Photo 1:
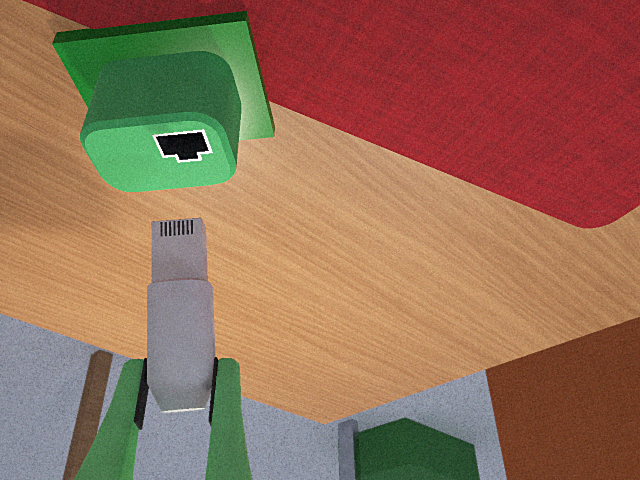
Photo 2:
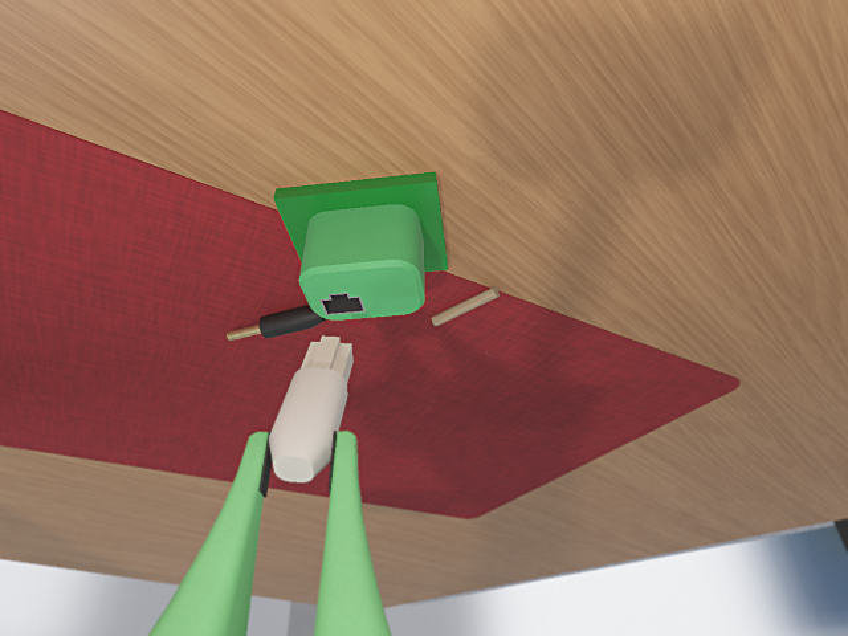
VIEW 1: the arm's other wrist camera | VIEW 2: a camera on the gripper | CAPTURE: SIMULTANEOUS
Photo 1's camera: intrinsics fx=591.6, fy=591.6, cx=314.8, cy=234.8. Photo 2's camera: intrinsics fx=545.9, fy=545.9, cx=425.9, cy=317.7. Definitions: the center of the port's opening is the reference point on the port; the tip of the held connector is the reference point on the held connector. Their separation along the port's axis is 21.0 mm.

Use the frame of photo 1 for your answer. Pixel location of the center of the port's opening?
(182, 143)
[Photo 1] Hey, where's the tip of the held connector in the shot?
(179, 223)
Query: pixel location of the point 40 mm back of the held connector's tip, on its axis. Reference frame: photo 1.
(183, 398)
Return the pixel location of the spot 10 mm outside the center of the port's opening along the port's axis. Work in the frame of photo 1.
(177, 173)
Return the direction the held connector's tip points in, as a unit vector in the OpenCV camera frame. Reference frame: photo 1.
[-0.09, -0.95, 0.31]
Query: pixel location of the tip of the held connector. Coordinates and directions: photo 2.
(332, 351)
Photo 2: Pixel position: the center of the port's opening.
(342, 305)
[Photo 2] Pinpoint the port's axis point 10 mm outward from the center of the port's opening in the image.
(340, 331)
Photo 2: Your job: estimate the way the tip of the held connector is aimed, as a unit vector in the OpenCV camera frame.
[0.06, -0.57, 0.82]
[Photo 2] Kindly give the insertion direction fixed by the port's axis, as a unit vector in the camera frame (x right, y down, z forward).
[-0.01, -0.80, 0.60]
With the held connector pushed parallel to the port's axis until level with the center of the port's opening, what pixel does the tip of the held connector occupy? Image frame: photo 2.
(338, 294)
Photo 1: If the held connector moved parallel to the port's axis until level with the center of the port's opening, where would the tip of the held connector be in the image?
(189, 159)
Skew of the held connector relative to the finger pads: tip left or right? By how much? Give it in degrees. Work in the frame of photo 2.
Right, 5 degrees
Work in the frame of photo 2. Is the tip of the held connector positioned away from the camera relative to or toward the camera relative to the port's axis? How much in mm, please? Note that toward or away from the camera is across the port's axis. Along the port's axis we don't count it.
Toward, 5.4 mm
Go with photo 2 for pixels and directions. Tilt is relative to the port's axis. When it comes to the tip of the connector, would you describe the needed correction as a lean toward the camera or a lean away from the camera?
Toward
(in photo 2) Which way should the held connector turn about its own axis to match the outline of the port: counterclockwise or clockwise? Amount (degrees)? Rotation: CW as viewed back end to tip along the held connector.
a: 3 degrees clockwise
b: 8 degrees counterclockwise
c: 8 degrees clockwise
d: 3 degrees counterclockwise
b
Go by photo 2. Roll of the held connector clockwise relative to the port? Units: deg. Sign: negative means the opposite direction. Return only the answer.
8
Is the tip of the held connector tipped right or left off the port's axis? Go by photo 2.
Right
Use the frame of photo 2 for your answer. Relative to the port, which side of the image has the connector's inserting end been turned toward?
Right
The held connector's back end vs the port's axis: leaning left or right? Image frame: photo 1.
Right
